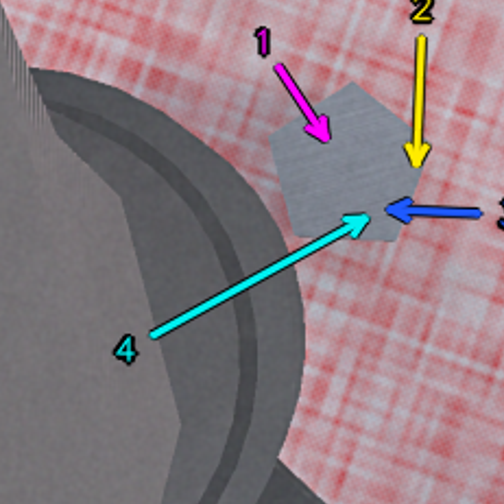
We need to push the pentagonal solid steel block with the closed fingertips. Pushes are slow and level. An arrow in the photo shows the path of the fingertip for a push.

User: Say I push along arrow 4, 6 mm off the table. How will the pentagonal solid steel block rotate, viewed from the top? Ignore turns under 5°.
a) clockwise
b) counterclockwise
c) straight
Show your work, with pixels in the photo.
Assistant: The push goes from [153, 335] to [364, 218].
In the photo, it goes mostly right.
The center of mass is at [349, 172].
The push's line passes below the center of mass.
Pushing right, below the center of mass, turns it counterclockwise.
Answer: b
